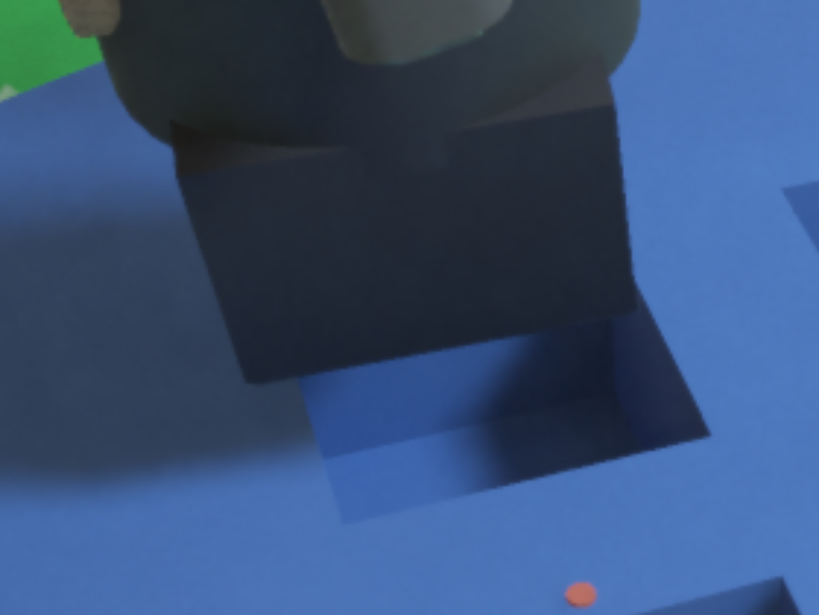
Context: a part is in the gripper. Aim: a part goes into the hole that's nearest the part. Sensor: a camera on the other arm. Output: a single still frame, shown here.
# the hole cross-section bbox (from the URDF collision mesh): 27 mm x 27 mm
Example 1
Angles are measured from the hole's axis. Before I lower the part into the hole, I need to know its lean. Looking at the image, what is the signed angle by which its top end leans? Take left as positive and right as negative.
3°
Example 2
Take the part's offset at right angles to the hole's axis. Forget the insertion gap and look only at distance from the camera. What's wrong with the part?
Too close to the camera.
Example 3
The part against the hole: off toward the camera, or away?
toward the camera
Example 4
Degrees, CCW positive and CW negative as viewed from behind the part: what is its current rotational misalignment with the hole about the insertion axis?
-7°
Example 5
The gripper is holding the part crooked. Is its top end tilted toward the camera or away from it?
toward
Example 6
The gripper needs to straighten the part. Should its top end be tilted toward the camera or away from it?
away
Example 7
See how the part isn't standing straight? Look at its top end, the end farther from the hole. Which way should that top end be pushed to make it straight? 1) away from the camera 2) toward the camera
1
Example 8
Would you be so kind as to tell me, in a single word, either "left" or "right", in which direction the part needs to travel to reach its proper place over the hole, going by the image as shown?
right
